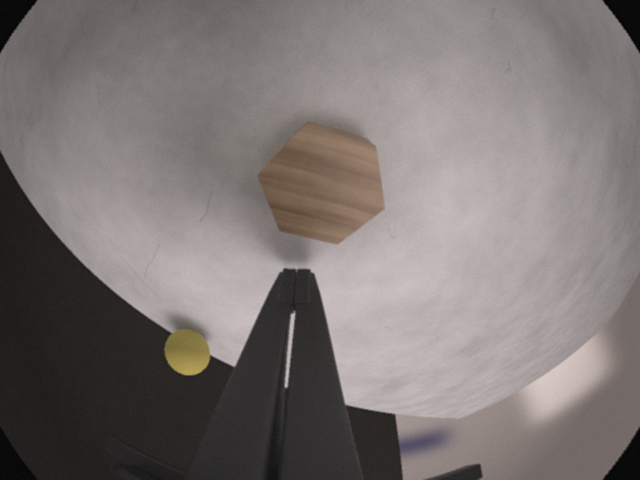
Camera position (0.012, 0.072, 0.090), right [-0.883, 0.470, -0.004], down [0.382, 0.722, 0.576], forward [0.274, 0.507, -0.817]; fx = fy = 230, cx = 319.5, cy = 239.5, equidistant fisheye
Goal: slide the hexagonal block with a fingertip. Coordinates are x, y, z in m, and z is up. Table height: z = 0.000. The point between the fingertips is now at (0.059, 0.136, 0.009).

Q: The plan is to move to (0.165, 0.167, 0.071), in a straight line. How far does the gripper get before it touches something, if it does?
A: All the way

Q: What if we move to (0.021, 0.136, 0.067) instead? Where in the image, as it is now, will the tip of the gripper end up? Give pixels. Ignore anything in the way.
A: (400, 369)

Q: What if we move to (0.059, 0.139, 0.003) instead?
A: (301, 271)
